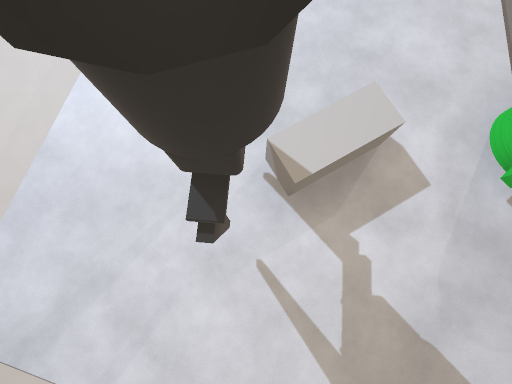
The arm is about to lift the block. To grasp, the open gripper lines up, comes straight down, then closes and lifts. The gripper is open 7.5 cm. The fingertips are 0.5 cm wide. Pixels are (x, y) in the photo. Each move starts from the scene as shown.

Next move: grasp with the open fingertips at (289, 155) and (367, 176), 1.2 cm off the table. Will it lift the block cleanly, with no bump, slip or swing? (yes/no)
no

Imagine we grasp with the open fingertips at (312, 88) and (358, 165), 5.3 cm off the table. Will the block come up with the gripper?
No.

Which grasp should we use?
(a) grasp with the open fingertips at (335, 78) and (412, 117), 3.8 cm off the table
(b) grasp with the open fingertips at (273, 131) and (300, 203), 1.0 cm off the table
(b)

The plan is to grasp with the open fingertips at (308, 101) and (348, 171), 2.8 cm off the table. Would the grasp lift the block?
Yes.

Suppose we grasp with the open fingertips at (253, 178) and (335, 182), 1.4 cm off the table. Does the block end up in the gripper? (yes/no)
no

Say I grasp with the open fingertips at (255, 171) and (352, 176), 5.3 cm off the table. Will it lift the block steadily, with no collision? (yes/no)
no

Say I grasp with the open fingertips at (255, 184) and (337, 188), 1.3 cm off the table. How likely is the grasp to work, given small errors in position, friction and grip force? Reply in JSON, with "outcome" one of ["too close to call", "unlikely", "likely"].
{"outcome": "unlikely"}

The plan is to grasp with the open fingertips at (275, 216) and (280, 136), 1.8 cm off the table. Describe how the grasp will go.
It slips out as the fingers close.
